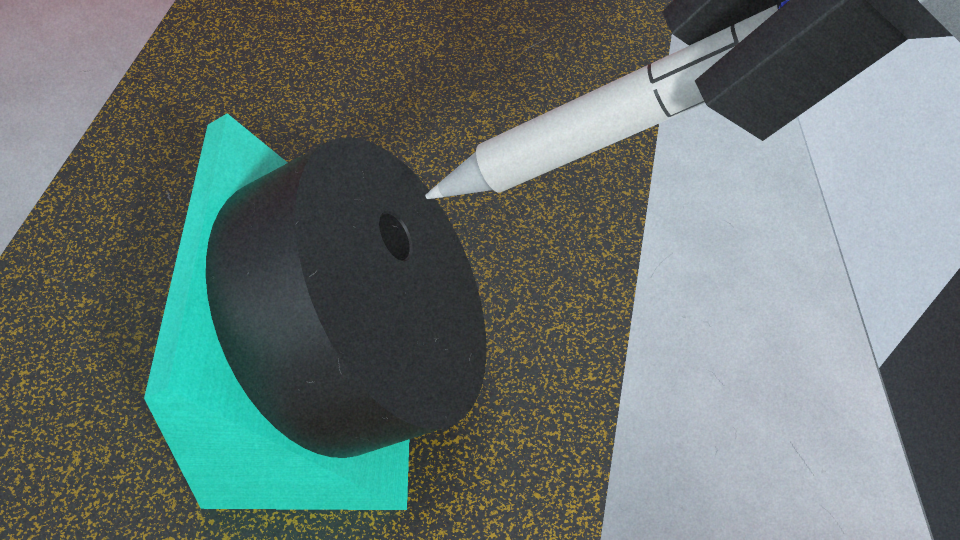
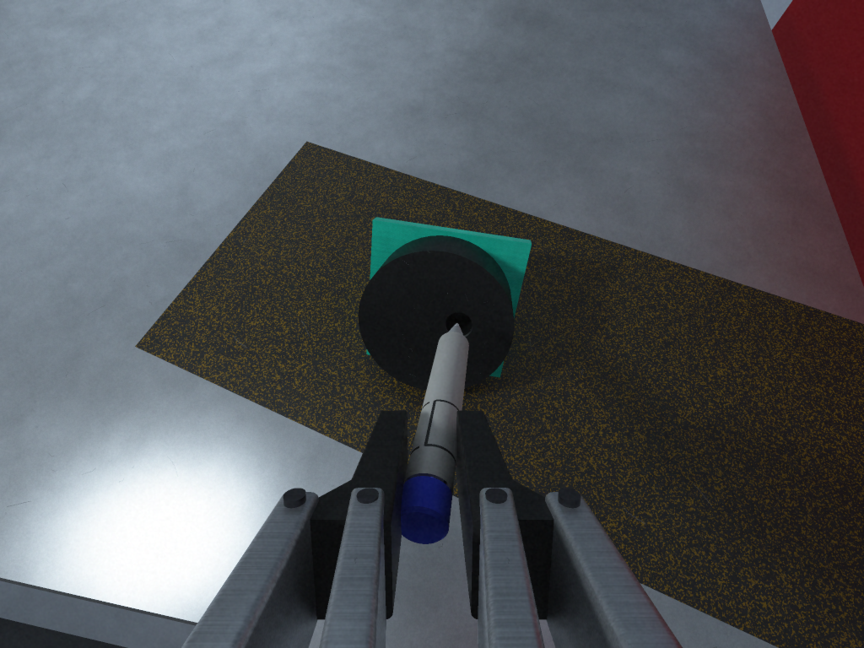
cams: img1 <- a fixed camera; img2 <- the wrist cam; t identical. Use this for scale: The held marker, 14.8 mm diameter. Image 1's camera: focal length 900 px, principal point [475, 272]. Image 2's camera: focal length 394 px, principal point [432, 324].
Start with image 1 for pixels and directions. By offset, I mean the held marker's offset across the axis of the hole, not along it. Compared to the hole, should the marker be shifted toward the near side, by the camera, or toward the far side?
Toward the far side, 7.6 mm.
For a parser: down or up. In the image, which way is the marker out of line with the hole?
up
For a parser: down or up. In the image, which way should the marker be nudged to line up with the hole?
down
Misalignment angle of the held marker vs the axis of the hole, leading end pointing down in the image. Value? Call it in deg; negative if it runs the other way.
-1
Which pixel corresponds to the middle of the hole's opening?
[396, 236]
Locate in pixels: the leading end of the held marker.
[426, 196]
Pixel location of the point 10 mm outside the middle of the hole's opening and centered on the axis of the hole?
[422, 224]
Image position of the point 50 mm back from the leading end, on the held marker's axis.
[579, 127]
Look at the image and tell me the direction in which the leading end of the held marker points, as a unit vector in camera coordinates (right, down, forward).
[-0.84, 0.33, 0.43]
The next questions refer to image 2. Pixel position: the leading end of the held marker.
[457, 324]
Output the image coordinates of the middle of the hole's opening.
[458, 325]
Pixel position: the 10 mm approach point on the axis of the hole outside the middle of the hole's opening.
[457, 333]
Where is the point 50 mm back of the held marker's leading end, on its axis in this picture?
[447, 379]
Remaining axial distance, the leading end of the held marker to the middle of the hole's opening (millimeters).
19.3 mm
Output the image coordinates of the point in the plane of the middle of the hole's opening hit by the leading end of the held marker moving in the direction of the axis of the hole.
[459, 309]
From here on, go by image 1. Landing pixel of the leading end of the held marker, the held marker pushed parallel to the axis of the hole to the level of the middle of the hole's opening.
[375, 220]
